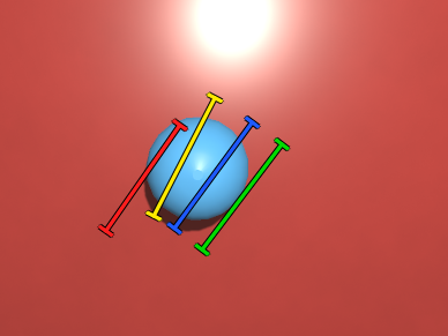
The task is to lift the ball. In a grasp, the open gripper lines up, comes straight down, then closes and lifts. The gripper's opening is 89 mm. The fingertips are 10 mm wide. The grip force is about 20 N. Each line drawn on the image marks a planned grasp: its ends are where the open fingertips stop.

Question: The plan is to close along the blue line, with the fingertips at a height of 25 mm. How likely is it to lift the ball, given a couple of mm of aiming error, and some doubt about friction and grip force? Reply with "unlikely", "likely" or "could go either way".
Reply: likely
